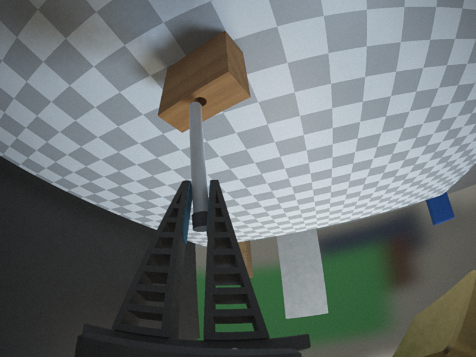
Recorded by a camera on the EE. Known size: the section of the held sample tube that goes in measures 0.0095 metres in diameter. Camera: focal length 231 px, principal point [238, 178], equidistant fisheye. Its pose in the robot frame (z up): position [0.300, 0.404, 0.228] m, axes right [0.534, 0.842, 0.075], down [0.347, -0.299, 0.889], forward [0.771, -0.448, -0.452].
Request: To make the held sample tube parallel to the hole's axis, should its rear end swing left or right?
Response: left

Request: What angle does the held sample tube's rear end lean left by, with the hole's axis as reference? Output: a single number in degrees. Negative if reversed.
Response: -3

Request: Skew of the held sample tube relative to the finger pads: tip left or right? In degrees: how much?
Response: left, 6°

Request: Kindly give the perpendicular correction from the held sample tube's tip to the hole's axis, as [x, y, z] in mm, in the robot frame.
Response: [4.3, 1.1, 0.0]

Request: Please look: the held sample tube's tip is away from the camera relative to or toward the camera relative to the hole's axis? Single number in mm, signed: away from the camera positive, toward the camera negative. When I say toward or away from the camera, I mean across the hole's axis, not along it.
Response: -2.4

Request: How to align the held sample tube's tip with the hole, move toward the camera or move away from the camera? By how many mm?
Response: away, 2.4 mm

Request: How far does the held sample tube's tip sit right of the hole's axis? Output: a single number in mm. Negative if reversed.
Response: -3.7

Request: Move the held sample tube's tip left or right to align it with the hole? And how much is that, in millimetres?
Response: right, 3.7 mm

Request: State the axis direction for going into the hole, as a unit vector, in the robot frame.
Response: [0.00, 0.00, -1.00]

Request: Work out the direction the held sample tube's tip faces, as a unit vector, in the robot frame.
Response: [-0.01, -0.07, -1.00]

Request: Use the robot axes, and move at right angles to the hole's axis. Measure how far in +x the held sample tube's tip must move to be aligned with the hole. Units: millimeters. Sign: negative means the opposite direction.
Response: 4.3

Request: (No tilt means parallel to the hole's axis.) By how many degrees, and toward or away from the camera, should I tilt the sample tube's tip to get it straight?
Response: 2 degrees, toward the camera.

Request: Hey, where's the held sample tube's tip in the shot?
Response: [195, 105]

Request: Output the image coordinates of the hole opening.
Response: [200, 101]

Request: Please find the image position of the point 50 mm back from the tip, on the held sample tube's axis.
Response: [197, 158]

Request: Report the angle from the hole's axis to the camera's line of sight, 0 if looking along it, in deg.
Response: 44°

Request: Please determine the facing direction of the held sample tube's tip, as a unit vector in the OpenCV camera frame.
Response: [-0.14, -0.87, 0.48]

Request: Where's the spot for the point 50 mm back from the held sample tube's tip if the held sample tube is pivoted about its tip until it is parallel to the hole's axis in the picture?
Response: [192, 160]

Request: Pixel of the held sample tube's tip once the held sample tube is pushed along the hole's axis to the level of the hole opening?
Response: [195, 99]

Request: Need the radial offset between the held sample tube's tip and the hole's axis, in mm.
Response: 4.4 mm
